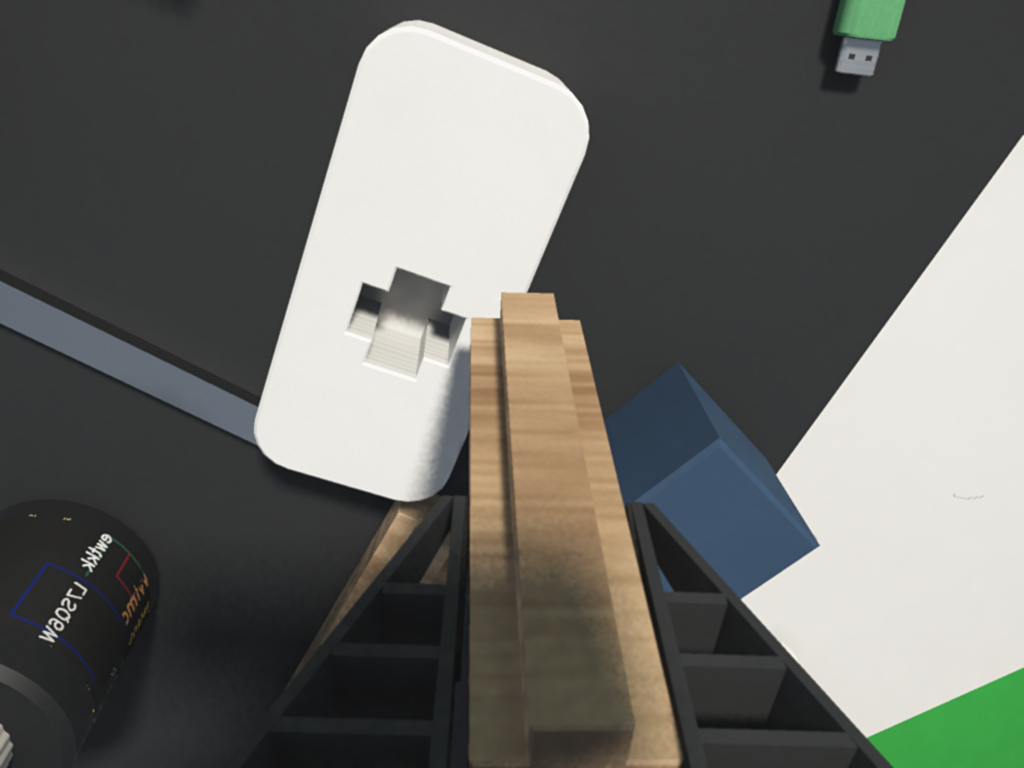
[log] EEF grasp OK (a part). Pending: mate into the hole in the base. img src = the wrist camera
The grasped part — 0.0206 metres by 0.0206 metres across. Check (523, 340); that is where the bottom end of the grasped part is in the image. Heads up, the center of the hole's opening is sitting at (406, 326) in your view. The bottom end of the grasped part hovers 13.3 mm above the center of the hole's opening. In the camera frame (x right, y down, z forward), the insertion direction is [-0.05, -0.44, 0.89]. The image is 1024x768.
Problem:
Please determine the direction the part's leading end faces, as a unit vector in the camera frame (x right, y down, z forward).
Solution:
[-0.04, -0.53, 0.85]
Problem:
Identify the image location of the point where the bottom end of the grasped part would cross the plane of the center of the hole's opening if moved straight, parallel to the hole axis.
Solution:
(519, 315)
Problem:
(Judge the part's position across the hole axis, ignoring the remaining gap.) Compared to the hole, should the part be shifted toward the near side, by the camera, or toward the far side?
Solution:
Toward the far side, 2.9 mm.
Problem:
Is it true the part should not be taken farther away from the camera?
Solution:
No
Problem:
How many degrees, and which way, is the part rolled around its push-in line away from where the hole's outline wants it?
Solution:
19° counterclockwise.
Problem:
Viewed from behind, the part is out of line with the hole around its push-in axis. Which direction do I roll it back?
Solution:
Clockwise
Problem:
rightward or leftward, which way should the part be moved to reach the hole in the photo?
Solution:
leftward
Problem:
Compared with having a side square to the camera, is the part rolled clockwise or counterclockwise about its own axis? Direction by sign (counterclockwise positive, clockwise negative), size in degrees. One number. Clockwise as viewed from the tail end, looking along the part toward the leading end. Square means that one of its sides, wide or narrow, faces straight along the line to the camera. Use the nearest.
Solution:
-9
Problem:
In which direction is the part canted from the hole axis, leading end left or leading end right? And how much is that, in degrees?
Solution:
0 degrees
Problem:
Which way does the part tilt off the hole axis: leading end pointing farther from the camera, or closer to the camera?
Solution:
Closer
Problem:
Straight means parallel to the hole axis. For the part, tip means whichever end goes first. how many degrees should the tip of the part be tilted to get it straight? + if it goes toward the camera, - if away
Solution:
-6°
